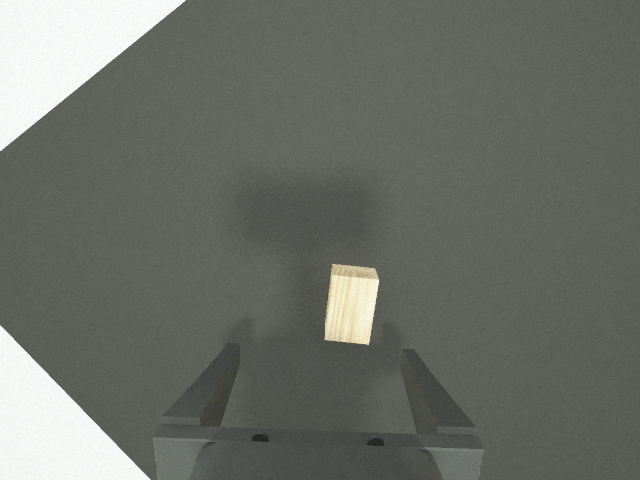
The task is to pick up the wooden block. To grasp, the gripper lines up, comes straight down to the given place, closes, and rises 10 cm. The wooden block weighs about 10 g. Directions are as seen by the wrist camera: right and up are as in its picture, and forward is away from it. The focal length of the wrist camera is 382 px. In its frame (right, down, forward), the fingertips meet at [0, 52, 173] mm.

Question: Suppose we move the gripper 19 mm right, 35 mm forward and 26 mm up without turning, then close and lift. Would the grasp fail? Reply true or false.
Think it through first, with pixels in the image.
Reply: Open fingertips: [288, 285] and [423, 289]
Their height above the table: 13 mm
Way in: clear.
The fingers overlap it by 5 mm from their tips.
Width at the pads: 25 mm
Once gripped, the pads press on it about 5° from head-on.
Weight: about 10 g
Center of mass: [350, 303], 12 mm horizontally from the middle of where it's gripped
The pads can hold that.
Answer: false

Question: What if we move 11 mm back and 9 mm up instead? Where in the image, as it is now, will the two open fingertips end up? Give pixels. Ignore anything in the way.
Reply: [234, 339] and [406, 345]

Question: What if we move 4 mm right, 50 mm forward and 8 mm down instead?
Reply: [265, 341] and [390, 345]

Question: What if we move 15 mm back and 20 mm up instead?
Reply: [232, 314] and [408, 320]

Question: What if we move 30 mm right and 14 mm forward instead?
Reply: [306, 344] and [456, 349]
